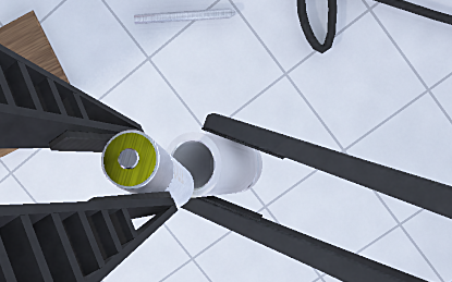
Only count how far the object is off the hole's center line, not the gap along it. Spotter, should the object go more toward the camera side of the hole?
Yes
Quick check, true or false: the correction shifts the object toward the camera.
True
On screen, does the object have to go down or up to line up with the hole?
Up
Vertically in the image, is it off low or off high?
Low
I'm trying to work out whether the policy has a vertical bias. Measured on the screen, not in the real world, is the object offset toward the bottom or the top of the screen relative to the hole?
Bottom
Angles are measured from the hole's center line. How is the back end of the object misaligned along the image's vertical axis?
Tilted up
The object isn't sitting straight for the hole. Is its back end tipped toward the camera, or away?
Toward
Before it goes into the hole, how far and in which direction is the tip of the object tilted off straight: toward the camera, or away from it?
18° away from the camera
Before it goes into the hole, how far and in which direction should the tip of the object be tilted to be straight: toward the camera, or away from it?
18° toward the camera
